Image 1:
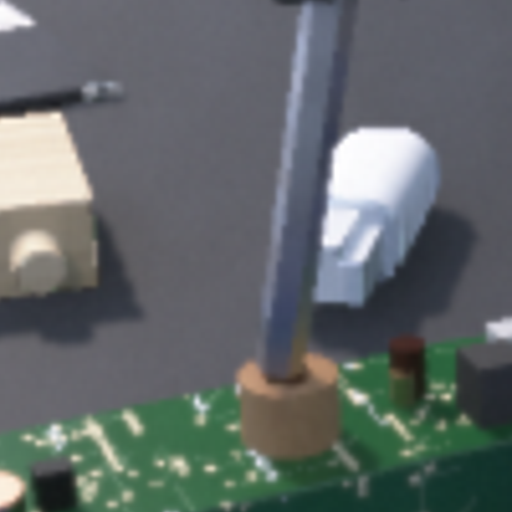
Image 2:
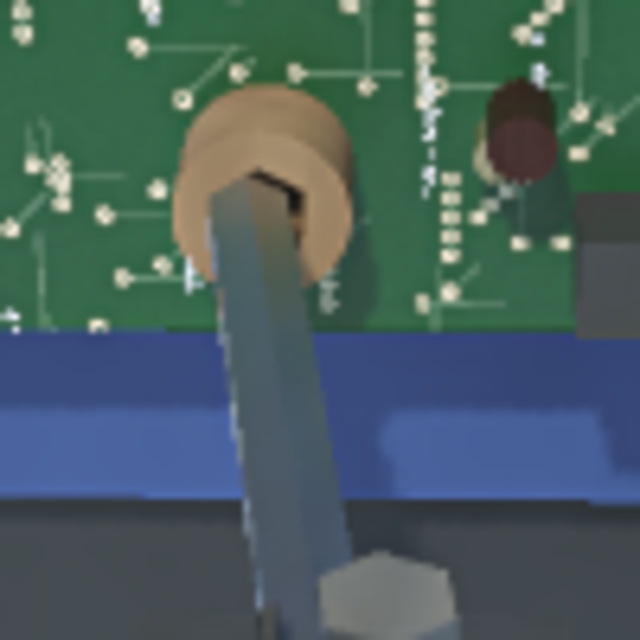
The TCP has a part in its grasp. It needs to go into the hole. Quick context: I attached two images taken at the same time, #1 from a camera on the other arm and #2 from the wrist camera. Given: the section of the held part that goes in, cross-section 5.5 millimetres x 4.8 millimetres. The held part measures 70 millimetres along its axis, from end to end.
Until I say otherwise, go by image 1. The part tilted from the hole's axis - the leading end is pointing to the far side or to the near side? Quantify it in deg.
3.6° to the far side
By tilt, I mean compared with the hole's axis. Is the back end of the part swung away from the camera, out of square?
No
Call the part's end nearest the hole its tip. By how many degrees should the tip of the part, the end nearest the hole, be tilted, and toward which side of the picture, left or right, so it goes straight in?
9.8° to the right
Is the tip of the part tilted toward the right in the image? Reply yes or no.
no
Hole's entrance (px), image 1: [288, 374]
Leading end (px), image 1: [278, 369]
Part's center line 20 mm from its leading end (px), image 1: [301, 205]
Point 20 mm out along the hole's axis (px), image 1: [278, 205]
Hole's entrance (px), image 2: [261, 216]
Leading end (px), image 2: [246, 211]
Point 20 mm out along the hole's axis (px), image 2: [239, 367]
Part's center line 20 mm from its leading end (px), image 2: [275, 396]
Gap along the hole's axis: 1 mm
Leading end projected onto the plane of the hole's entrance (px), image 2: [246, 208]
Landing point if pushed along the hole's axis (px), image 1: [278, 373]
